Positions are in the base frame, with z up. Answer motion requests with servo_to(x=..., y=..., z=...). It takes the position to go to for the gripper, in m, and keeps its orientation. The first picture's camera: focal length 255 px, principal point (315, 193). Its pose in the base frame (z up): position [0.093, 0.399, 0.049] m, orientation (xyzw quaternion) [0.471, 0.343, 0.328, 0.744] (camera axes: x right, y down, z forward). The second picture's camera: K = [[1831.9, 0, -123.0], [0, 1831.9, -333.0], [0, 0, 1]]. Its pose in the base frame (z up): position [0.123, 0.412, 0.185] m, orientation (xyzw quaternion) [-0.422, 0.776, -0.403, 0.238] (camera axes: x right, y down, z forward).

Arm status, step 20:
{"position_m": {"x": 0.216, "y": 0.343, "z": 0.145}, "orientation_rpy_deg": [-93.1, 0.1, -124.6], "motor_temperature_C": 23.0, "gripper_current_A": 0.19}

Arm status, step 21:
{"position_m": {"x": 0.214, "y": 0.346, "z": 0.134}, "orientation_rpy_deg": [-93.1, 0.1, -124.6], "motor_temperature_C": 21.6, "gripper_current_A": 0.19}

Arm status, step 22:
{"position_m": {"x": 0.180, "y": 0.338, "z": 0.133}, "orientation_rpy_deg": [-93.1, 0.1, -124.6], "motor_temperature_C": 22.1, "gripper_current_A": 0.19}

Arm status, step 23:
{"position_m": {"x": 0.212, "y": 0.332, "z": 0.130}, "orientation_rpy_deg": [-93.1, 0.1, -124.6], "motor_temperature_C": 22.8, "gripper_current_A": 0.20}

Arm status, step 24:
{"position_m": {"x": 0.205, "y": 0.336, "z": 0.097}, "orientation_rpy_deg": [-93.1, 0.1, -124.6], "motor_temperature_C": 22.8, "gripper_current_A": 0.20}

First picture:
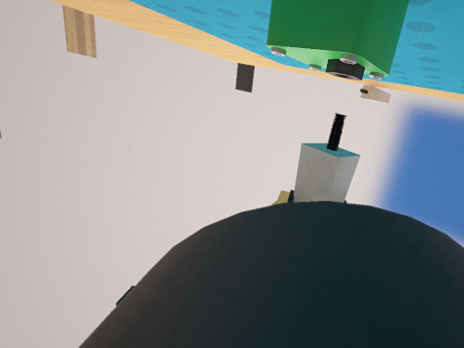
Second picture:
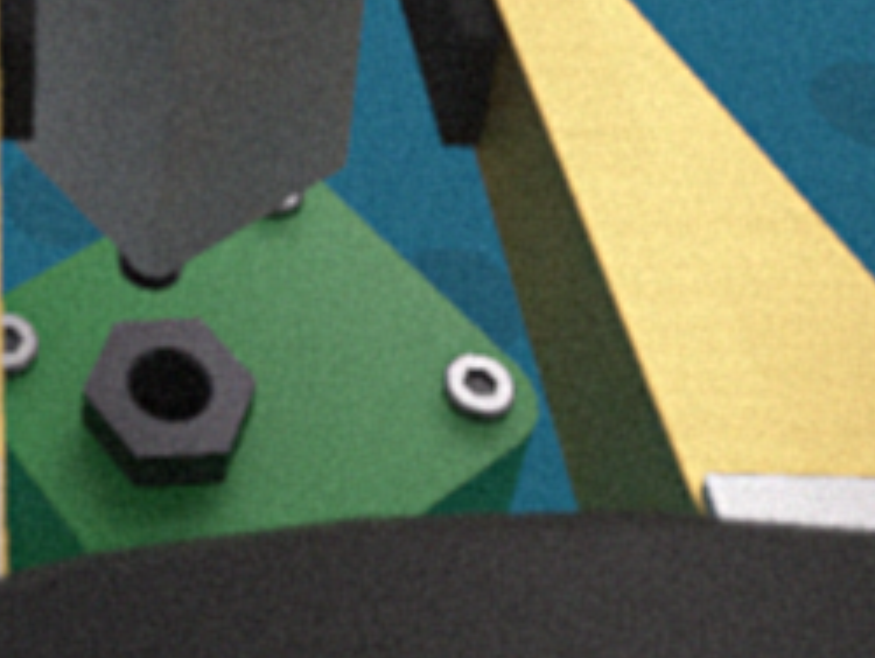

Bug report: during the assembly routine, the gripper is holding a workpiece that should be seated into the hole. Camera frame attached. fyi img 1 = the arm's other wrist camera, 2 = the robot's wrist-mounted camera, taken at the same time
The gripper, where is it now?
{"x": 0.205, "y": 0.336, "z": 0.097}

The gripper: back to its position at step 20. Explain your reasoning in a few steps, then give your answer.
Now at {"x": 0.205, "y": 0.336, "z": 0.097}
Move by {"x": 0.011, "y": 0.007, "z": 0.048}
x: 0.205 + 0.011 = 0.216
y: 0.336 + 0.007 = 0.343
z: 0.097 + 0.048 = 0.145
Answer: servo_to(x=0.216, y=0.343, z=0.145)
